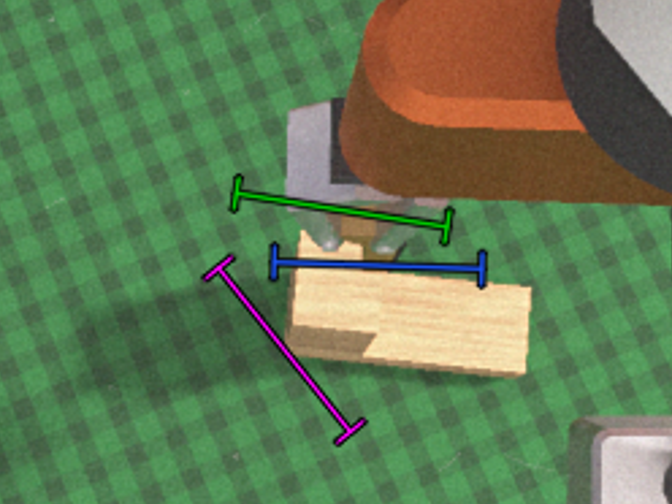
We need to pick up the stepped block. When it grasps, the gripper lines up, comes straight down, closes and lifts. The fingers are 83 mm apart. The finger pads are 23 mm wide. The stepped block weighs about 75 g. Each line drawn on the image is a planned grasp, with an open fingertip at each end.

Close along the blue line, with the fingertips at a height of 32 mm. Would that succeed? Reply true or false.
true
